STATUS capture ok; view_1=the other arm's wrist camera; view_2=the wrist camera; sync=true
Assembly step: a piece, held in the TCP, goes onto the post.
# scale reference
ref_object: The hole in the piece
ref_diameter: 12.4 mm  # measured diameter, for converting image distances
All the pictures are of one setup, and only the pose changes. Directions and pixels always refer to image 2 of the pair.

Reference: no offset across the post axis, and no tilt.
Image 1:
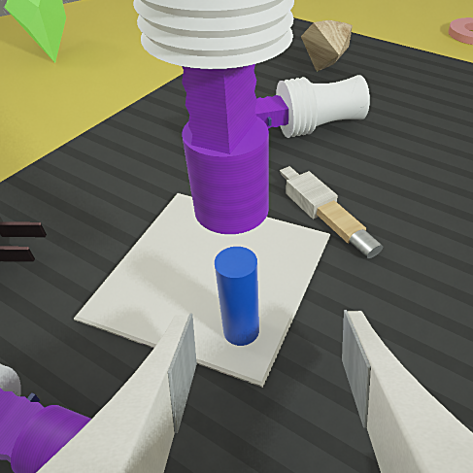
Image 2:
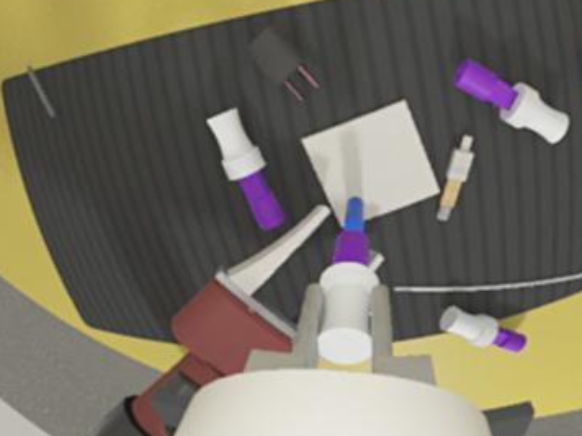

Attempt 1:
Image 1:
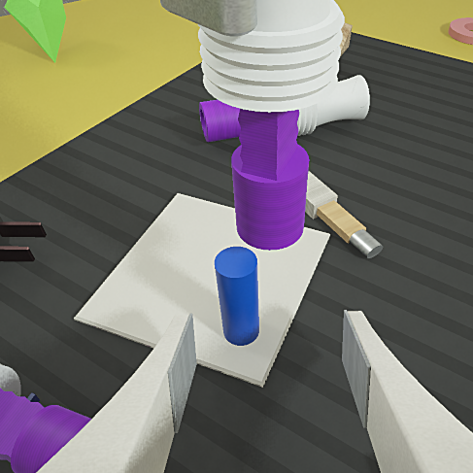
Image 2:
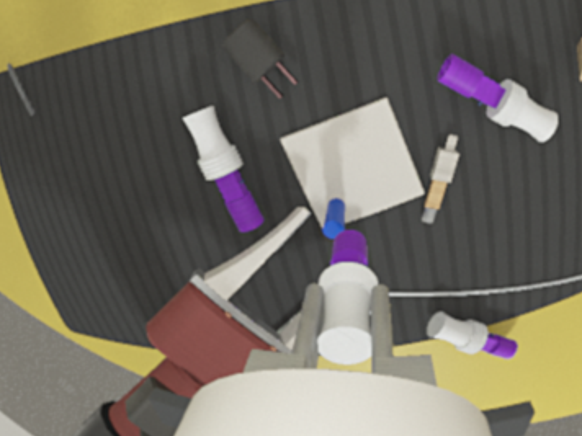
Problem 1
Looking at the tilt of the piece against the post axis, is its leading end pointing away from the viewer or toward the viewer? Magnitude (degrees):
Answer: 0 degrees
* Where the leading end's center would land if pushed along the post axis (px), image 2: x=350, y=235

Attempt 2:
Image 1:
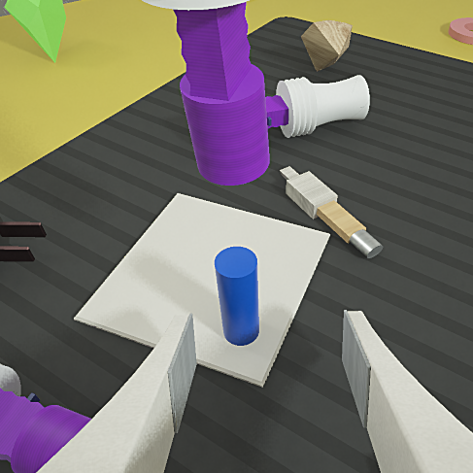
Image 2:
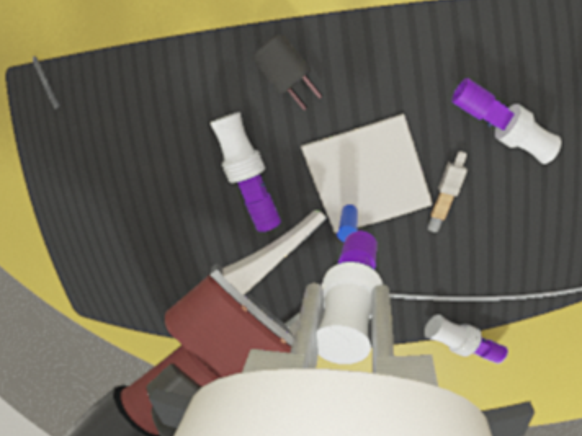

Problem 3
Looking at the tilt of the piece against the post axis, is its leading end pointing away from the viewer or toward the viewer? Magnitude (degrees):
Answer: Away, 1 degree
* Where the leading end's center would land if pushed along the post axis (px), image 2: x=361, y=225

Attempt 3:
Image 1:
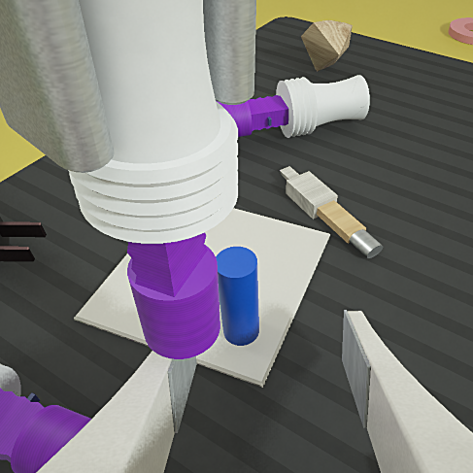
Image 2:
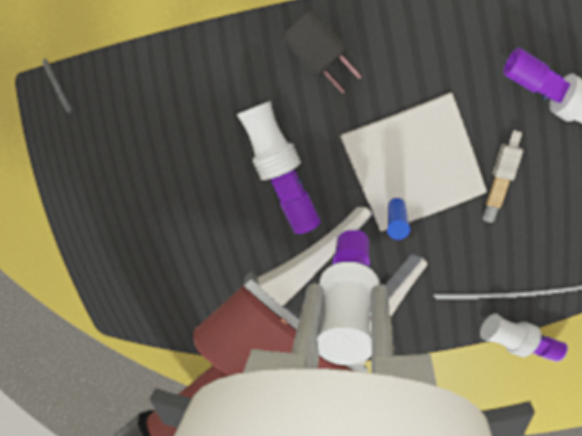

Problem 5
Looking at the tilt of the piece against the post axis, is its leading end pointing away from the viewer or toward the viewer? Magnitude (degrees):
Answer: Toward, 1 degree
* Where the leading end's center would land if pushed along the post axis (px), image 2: x=352, y=240

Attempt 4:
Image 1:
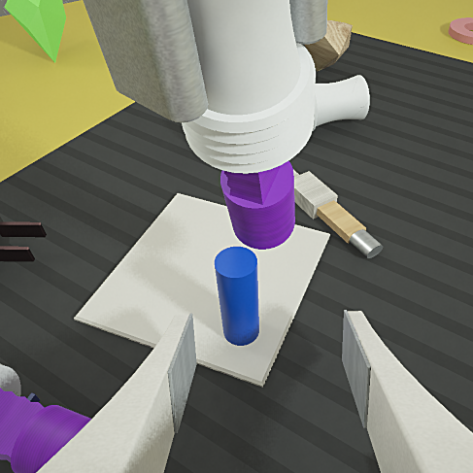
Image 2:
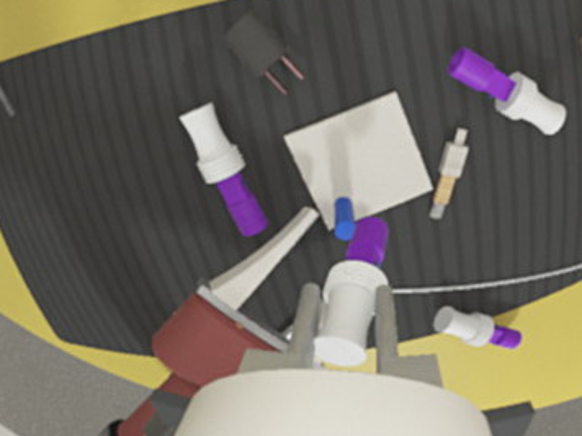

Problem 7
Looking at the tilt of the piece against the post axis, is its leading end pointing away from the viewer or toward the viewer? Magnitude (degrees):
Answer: Toward, 7 degrees
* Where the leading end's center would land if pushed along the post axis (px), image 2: x=370, y=226

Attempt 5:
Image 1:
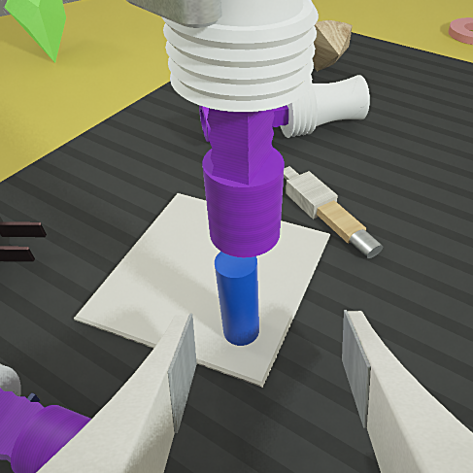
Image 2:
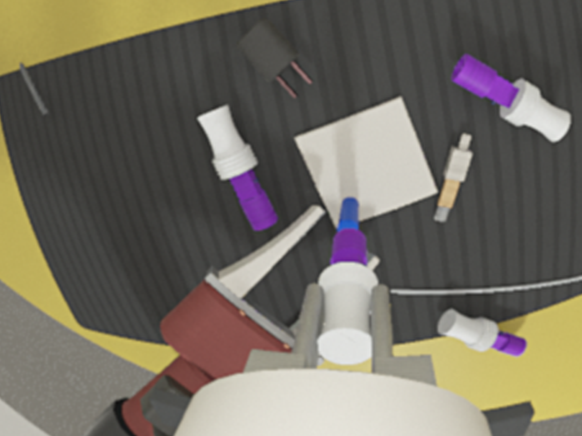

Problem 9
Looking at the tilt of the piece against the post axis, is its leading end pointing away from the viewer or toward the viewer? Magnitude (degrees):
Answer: 0 degrees
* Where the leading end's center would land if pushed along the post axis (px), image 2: x=350, y=232
